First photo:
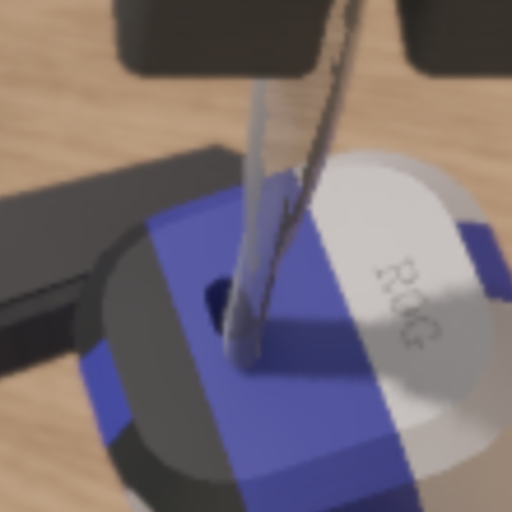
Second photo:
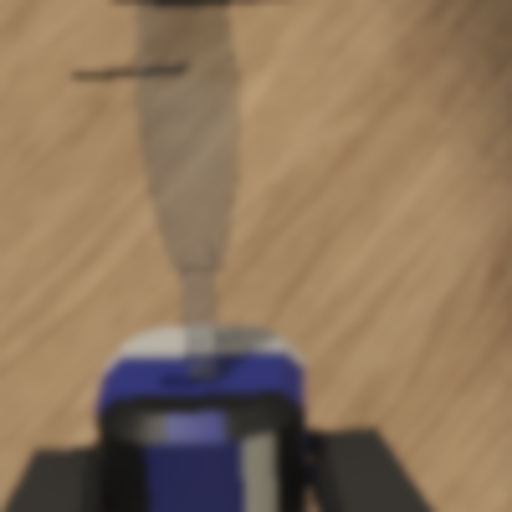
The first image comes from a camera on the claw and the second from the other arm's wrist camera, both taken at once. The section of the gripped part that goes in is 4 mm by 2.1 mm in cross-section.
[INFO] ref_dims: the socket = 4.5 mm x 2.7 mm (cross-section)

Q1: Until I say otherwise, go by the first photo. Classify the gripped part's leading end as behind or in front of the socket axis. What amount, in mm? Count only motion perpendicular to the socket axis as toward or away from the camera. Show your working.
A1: The first photo: tip at (240, 342), socket at (229, 308)
The second photo: tip at (203, 377), socket at (179, 381)
Let g be the gap along the axis, d the offset away from the first photo's camera, and s the offset to the right in the first photo
s ≈ -0.1 mm
In the first photo it looks -2.2 mm out along the axis: 0.46 g + 0.89 d = -2.2
In the second photo it looks 0.3 mm out along the axis: 0.9 g + 0.05 d + 0.44 s = 0.3
Solving: g = 0.5 mm, d = -2.7 mm
So: in front, 2.7 mm
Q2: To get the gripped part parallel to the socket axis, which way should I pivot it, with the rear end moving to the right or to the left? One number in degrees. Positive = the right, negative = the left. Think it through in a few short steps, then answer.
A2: Tip at (240, 342)
20 mm back along its center line: (281, 157)
If it were straight, that would be at (186, 185)
The difference has a component of 99.2 px to the right
At about 17.99 px/mm, that's 99.2 / 17.99 = 5.5 mm
Its rear end leans asin(5.5 / 20) = 16° that way, so its tip points to the left
So: -16
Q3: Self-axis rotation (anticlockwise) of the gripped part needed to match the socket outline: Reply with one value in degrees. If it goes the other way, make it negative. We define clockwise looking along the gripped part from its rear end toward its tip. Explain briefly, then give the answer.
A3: Across its tip, its midline runs from (222, 341) to (257, 344)
Matched to the socket, that would run from (223, 345) to (256, 339)
So it's rolled about 19° clockwise
So: 19
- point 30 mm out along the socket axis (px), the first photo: (144, 58)
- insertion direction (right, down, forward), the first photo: [0.27, 0.56, 0.78]
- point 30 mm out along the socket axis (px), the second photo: (159, 123)
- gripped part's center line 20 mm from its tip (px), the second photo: (192, 197)
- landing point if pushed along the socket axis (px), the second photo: (204, 380)
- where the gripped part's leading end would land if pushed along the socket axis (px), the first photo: (241, 345)
